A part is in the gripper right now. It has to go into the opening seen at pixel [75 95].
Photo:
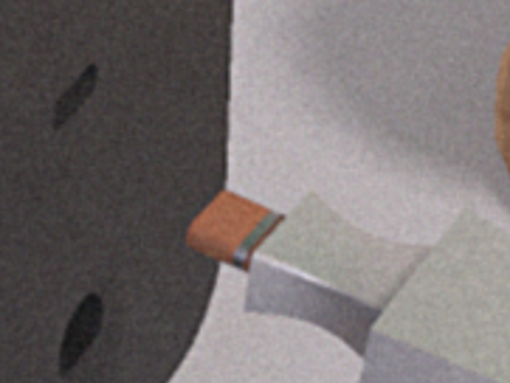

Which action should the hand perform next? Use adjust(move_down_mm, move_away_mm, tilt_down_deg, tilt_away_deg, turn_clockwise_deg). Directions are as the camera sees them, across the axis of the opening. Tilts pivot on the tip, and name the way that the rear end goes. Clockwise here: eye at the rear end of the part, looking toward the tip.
adjust(-6.5, -11.8, -7, 1, 0)
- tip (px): [206, 217]
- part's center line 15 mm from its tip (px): [362, 287]
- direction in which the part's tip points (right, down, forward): [-0.89, -0.39, 0.22]
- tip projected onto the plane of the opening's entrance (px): [105, 186]
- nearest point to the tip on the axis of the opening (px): [183, 127]
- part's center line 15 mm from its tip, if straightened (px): [370, 266]
